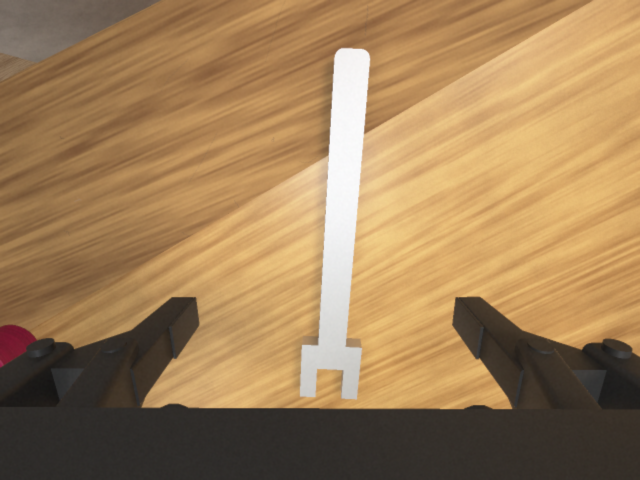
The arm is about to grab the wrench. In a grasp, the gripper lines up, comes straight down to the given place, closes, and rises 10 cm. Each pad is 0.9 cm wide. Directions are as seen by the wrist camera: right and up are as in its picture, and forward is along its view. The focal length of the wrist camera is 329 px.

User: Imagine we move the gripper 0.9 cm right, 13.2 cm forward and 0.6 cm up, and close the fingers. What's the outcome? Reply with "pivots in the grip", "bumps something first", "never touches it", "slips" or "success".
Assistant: success

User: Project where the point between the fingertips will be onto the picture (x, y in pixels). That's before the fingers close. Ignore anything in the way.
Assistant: (335, 261)

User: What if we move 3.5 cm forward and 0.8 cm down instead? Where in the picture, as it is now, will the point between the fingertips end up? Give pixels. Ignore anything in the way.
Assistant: (323, 311)

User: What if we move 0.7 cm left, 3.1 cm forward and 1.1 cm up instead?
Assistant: (305, 265)
